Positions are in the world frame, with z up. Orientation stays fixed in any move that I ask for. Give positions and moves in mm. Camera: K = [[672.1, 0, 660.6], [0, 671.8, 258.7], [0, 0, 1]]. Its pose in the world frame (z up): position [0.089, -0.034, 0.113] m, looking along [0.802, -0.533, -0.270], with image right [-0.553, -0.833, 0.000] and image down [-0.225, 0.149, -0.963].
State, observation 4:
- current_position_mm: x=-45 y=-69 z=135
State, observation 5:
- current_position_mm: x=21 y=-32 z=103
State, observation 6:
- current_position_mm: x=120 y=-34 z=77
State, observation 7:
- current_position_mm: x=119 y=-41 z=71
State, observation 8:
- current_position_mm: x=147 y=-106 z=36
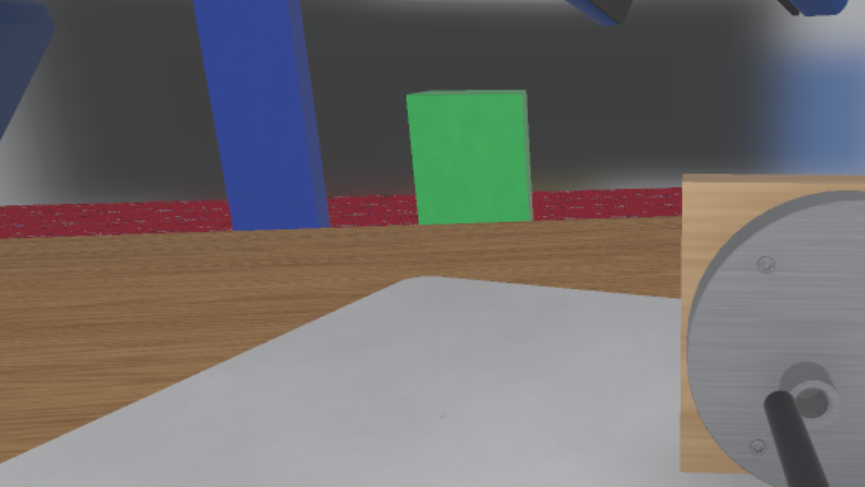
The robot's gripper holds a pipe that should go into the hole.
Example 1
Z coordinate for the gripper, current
36 mm
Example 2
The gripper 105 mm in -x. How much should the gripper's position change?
x=-105 y=0 z=0
